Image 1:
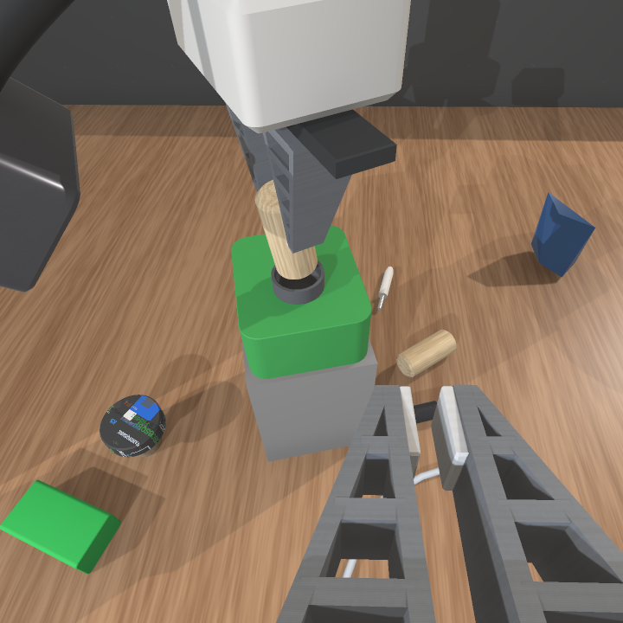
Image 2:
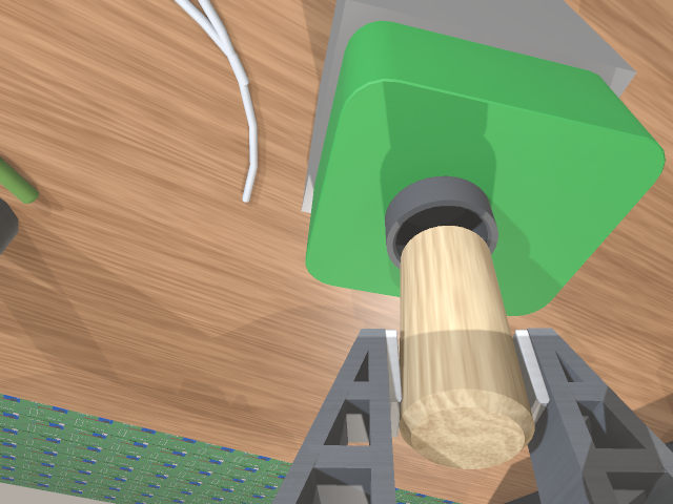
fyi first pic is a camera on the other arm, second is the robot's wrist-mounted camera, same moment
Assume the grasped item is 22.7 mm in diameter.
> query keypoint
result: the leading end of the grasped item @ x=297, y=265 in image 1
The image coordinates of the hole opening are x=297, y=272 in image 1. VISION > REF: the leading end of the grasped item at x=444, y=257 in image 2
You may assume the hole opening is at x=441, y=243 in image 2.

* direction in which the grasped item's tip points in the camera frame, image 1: [0.13, 0.55, 0.83]
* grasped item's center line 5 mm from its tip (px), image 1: x=295, y=259
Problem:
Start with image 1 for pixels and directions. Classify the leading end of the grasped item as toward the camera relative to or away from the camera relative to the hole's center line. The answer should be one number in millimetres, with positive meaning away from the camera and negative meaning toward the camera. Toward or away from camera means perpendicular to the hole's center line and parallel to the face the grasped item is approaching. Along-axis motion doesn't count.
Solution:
0.2
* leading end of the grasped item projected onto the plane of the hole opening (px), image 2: x=441, y=243
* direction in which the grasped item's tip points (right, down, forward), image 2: [0.12, -0.60, 0.79]
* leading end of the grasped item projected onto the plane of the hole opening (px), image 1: x=297, y=272
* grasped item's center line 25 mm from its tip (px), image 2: x=452, y=327
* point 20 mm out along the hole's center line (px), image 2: x=451, y=301
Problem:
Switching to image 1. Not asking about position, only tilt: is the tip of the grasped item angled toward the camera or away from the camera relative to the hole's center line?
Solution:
away
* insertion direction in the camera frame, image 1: [0.04, 0.65, 0.76]
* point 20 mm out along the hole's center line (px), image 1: x=295, y=244
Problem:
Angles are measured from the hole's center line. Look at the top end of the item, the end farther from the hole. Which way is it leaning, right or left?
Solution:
Left
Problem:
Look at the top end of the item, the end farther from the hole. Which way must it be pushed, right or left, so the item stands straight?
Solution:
Right
